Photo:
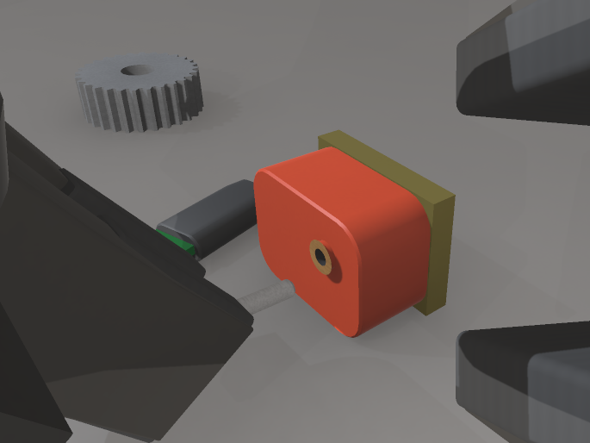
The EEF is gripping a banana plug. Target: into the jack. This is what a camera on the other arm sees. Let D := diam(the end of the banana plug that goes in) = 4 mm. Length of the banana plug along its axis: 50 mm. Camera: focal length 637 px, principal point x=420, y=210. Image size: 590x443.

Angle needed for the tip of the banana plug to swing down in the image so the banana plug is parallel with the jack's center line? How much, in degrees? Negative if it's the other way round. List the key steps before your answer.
Tip at x=291, y=287
10 mm back along its center line: x=248, y=305
If it were straight, that would be at x=248, y=306
The difference has a component of 1.6 px up in the image
At about 5.01 px/mm, that's 1.6 / 5.01 = 0.3 mm
Its tail end leans asin(0.3 / 10) = 2° that way, so its tip points down in the image
Answer: -2

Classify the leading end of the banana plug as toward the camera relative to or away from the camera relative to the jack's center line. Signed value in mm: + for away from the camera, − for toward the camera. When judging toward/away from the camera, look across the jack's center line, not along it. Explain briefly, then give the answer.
Tip at x=291, y=287, jack at x=320, y=257
Gap along the axis ≈ 10.7 mm
Pushed straight in, it lands at x=333, y=267
Its miss has a component of 7.5 px toward the camera
Scale that way ≈ 2.09 px/mm
Offset = 7.5 / 2.09 = 3.6 mm
Answer: -3.6

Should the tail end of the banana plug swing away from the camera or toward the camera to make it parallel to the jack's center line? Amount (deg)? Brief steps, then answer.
If it were straight, the banana plug would be seen about 66° from end-on
It's seen about 65° from end-on
Its tail end leans 66 - 65 = 1° toward the camera, so its tip points away from the camera
Answer: Away, 1 degree

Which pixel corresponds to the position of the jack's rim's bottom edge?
x=324, y=265

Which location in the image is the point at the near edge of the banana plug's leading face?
x=294, y=285

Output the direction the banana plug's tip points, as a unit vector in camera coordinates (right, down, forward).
[0.74, -0.29, 0.61]

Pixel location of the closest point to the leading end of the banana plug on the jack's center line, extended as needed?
x=279, y=275
